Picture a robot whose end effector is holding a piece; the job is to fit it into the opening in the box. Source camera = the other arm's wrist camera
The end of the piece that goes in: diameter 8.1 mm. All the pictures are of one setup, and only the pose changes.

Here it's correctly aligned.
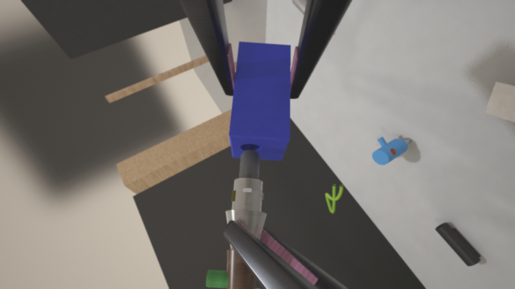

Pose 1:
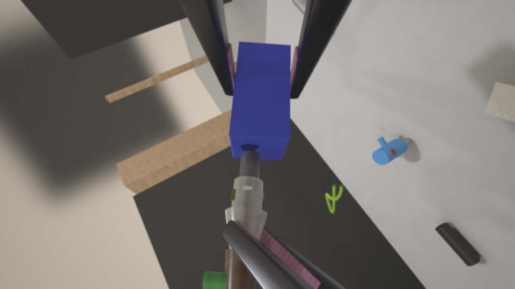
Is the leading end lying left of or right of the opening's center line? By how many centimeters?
right, 0.02 cm
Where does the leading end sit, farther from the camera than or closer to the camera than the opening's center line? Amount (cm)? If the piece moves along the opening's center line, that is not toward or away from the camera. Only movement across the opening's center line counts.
farther, 0.01 cm
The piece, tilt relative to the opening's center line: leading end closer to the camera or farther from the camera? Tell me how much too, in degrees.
farther, 7°
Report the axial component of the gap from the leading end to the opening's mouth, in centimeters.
0.26 cm

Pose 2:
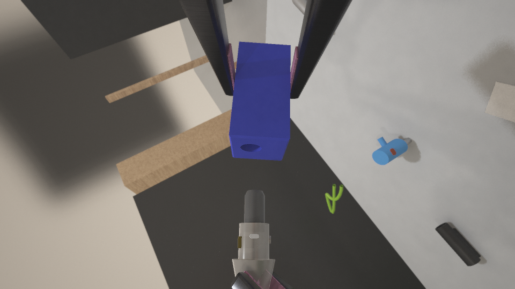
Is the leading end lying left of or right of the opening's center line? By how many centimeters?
right, 0.28 cm
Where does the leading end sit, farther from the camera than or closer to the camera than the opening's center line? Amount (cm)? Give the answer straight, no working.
farther, 0.10 cm
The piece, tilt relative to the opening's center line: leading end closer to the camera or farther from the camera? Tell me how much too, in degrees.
0°
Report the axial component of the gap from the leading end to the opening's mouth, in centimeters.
1.86 cm

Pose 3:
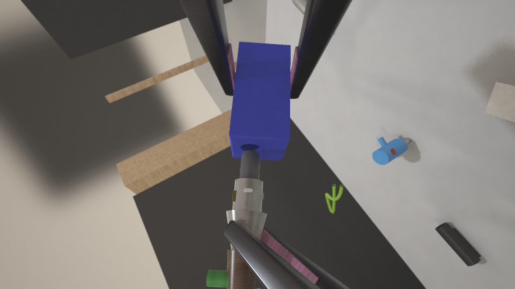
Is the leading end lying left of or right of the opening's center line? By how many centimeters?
right, 0.03 cm
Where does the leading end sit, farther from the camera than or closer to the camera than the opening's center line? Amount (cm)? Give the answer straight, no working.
farther, 0.03 cm
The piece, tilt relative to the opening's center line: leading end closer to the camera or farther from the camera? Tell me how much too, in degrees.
0°
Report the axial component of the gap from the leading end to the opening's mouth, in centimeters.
0.20 cm

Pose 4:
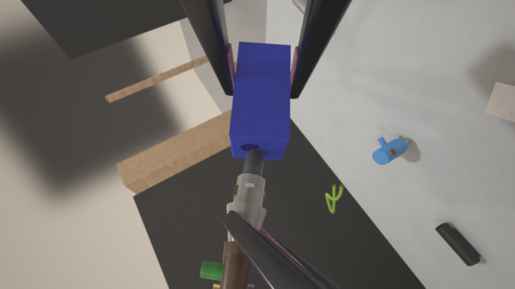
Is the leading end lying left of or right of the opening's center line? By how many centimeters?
right, 0.23 cm
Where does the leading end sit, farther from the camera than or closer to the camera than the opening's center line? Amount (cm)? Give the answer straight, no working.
farther, 0.36 cm
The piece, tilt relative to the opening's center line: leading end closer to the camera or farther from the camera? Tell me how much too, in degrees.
farther, 7°
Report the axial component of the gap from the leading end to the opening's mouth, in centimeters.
0.06 cm

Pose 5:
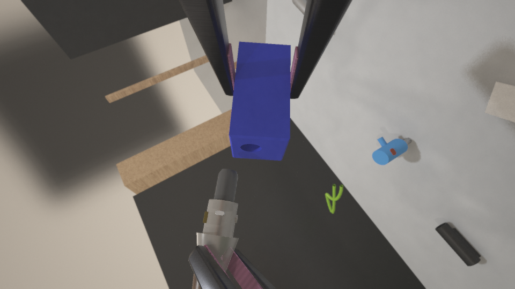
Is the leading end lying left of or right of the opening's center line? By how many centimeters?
left, 0.84 cm
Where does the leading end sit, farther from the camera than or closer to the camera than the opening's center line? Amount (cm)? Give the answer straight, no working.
0.00 cm
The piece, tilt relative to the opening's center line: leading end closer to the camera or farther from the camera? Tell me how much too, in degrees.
closer, 3°
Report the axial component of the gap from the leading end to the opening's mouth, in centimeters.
1.11 cm

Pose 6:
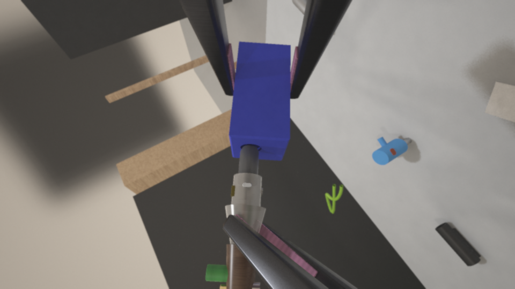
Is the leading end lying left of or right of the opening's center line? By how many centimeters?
left, 0.04 cm
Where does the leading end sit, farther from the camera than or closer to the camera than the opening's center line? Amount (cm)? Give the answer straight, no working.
closer, 0.02 cm
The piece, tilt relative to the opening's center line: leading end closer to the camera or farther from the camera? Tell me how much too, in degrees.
0°
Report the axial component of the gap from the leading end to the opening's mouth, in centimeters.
0.02 cm

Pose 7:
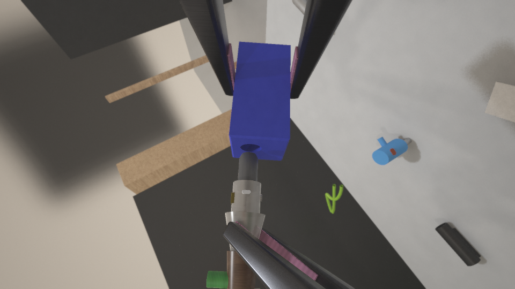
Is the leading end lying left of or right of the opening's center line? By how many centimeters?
left, 0.06 cm
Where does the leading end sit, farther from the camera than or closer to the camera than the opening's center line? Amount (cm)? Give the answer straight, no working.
farther, 0.18 cm
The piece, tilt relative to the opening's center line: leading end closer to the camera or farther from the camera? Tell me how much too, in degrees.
0°
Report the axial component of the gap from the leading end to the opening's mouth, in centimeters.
0.24 cm
